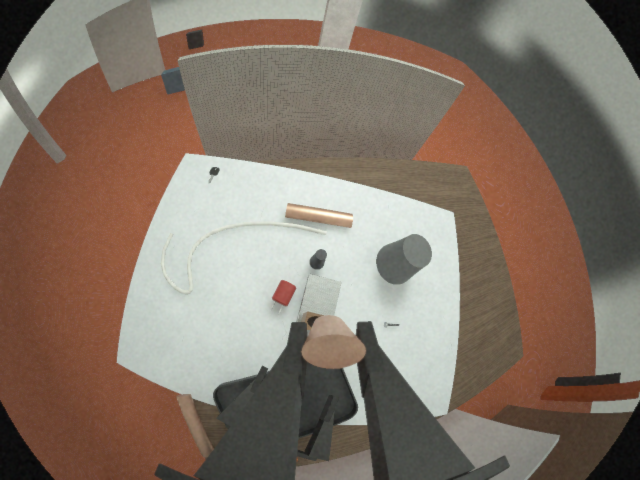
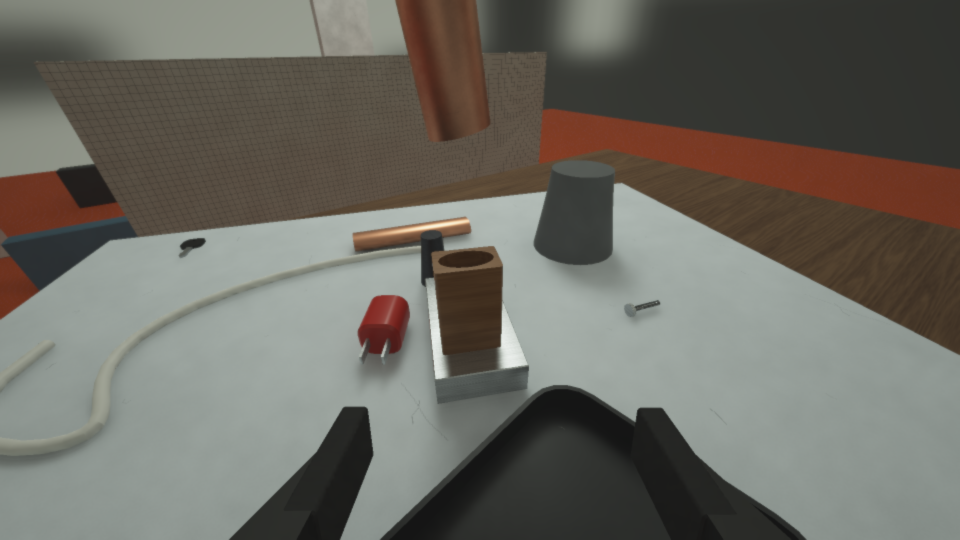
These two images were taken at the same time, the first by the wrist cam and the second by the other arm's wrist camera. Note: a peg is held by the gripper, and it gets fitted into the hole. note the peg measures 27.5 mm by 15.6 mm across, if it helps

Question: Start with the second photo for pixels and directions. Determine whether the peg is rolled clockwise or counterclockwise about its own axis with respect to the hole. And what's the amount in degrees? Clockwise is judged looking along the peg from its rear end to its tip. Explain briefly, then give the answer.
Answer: Across its tip, its midline runs from [429, 140] to [489, 121]
Matched to the hole, that would run from [427, 137] to [491, 123]
So it's rolled about 14° counterclockwise
Answer: Counterclockwise, 14 deg
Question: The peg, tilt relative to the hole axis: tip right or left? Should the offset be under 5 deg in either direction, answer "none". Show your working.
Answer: Tip at [459, 130]
30 mm back along its center line: [444, 46]
If it were straight, that would be at [455, 44]
The difference has a component of 10.9 px left
At about 2.77 px/mm, that's 10.9 / 2.77 = 3.9 mm
Its rear end leans asin(3.9 / 30) = 7° that way, so its tip points right
Answer: Right
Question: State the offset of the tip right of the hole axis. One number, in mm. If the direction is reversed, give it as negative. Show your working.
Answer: Tip at [459, 130], hole at [466, 258]
Gap along the axis ≈ 61.2 mm
Pushed straight in, it lands at [465, 258]
Its miss has a component of 0.5 px left
Scale that way ≈ 1.97 px/mm
Offset = 0.5 / 1.97 = 0.3 mm
Answer: -0.3
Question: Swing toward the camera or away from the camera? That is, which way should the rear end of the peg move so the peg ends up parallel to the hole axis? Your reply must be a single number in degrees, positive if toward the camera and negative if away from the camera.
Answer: -9
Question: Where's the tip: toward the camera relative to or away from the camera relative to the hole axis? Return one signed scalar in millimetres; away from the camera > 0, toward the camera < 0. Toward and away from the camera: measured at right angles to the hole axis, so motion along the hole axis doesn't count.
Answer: 0.2
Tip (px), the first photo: [328, 323]
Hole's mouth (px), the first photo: [318, 323]
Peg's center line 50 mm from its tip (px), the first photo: [330, 330]
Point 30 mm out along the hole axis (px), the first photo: [323, 323]
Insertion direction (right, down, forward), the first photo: [-0.16, 0.35, 0.92]
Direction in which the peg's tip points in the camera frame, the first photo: [0.02, 0.26, 0.97]
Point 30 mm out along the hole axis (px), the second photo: [463, 202]
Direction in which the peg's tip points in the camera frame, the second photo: [0.14, 0.74, 0.66]
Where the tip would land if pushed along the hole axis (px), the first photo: [318, 323]
